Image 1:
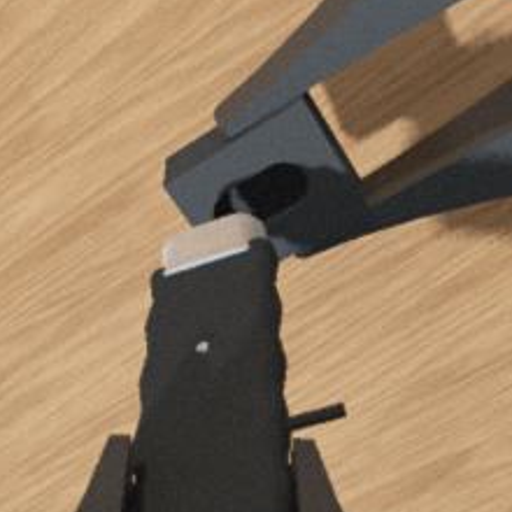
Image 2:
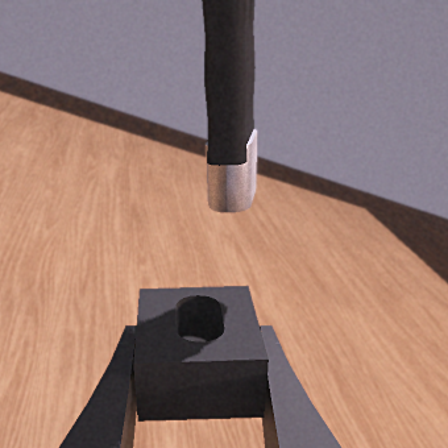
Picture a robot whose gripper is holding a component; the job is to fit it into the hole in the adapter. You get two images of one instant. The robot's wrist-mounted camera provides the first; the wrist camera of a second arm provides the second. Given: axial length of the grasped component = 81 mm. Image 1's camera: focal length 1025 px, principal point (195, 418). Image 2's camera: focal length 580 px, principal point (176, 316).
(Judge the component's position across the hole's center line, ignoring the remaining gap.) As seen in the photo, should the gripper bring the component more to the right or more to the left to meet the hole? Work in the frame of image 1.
It should bring it more to the right.

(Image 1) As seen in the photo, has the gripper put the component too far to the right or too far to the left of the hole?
It has put it too far to the left.

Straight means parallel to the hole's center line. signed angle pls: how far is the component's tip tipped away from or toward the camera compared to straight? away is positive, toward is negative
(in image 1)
-2.6°

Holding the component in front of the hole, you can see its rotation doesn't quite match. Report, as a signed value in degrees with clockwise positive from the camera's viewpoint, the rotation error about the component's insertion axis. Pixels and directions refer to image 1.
+13.0 degrees

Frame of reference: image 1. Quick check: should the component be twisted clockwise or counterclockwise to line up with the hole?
counterclockwise

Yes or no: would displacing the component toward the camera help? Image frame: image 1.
No

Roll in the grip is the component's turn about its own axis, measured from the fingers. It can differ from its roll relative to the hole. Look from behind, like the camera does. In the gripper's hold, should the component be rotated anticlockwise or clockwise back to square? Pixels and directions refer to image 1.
It should be rotated clockwise by 21.3 degrees.
